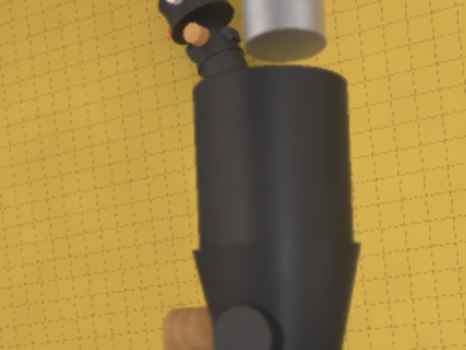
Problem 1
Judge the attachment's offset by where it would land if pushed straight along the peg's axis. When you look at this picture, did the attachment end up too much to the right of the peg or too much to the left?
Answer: left
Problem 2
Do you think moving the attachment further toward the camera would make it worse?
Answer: No
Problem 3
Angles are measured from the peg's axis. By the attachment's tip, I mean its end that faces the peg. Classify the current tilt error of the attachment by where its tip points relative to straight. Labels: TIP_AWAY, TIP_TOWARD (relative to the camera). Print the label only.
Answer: TIP_TOWARD
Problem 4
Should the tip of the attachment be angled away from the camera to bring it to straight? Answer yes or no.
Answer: yes
